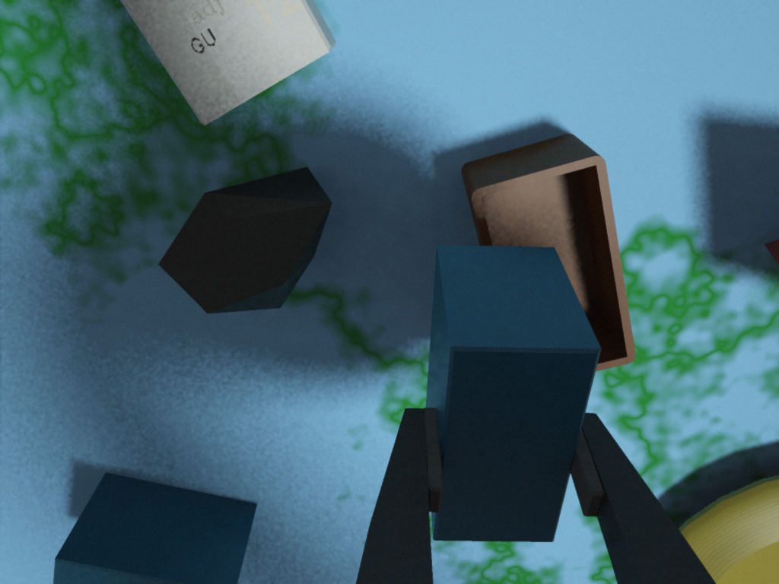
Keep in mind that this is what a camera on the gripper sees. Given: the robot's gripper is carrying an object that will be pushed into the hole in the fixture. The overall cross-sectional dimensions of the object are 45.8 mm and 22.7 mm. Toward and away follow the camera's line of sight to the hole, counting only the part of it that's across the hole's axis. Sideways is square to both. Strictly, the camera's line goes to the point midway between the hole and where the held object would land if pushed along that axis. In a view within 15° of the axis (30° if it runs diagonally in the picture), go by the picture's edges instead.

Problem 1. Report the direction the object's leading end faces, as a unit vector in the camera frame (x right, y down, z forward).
[0.00, -0.53, 0.85]
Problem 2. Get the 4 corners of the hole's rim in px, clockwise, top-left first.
(480, 197), (596, 164), (627, 356), (525, 381)
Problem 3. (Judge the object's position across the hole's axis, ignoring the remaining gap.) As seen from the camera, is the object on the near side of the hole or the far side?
far
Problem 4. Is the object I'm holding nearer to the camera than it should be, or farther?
It's farther than it should be.
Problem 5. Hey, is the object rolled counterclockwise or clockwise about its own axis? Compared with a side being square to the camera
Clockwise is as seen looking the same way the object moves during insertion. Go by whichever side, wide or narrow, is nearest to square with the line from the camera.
clockwise
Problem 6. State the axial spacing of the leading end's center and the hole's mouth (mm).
9 mm
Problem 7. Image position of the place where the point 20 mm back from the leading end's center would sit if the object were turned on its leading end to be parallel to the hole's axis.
(497, 393)
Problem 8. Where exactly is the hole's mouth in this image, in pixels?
(558, 281)
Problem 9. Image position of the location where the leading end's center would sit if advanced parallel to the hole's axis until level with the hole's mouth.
(478, 319)
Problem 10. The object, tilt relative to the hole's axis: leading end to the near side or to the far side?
near side
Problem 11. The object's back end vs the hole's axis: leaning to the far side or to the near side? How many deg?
far side, 7 degrees
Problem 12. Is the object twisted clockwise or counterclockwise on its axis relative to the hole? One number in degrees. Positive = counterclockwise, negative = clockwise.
-18
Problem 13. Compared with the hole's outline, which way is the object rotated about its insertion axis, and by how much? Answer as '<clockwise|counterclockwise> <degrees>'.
clockwise 18
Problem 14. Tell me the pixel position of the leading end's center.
(483, 339)
